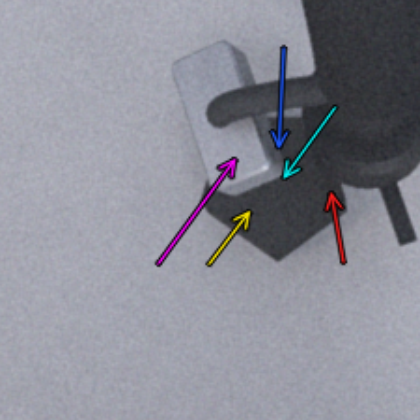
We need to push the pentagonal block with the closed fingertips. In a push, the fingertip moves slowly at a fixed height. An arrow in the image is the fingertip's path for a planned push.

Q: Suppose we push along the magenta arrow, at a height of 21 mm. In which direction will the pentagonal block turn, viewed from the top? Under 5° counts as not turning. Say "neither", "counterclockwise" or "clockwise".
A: clockwise
